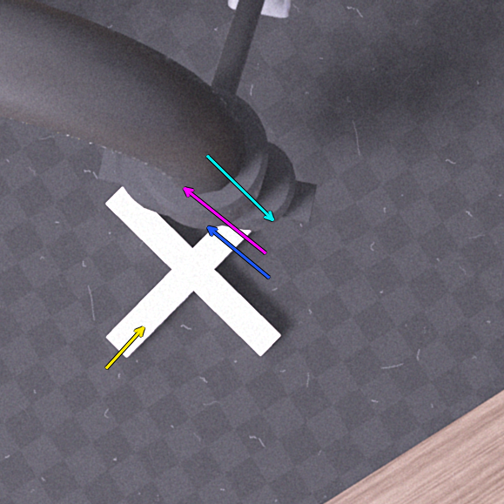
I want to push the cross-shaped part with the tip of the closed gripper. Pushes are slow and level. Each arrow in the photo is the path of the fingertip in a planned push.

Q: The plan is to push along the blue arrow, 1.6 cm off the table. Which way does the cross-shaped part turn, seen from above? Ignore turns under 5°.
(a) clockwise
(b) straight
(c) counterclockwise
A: c
